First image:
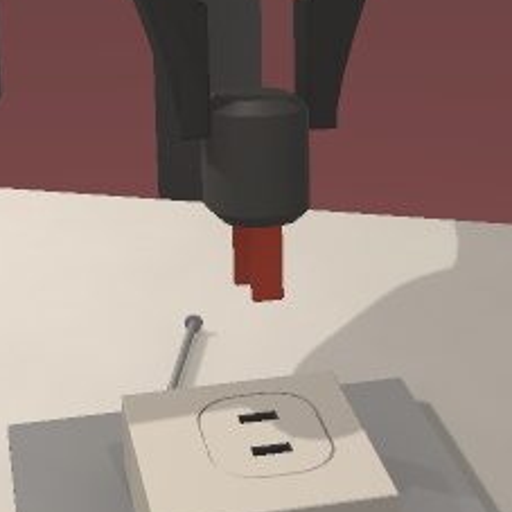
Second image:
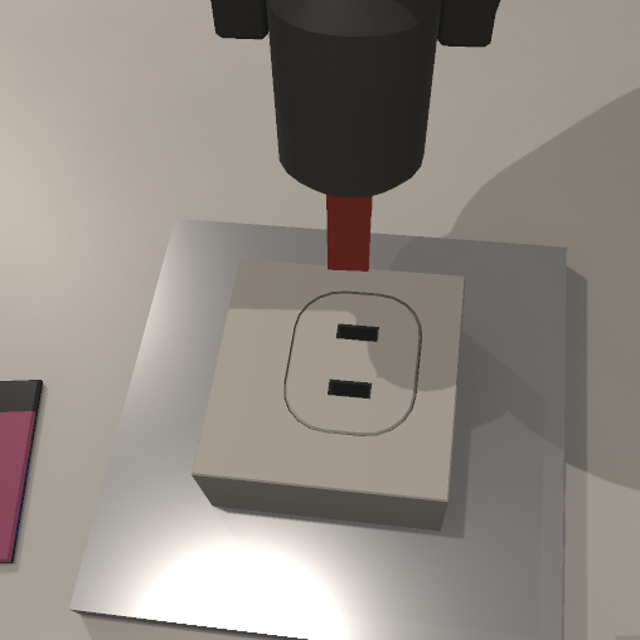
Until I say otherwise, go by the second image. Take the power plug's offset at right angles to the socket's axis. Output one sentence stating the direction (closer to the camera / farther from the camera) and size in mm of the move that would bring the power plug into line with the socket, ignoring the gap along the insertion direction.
Move it 4 mm closer to the camera.
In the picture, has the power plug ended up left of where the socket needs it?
No
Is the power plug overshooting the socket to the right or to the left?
right
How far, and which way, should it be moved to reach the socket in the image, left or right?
1 mm left
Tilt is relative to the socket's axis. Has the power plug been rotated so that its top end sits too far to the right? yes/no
yes
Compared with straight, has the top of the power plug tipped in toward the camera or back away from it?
It has tipped 10 degrees back away from the camera.
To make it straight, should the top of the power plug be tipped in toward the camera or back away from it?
It should be tipped 10 degrees in toward the camera.
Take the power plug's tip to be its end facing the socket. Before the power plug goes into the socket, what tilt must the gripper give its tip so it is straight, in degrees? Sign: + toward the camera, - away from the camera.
-10°
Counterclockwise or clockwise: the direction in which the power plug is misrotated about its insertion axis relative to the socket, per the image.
counterclockwise
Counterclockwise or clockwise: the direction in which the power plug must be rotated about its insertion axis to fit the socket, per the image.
clockwise
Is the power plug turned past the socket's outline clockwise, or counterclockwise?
counterclockwise
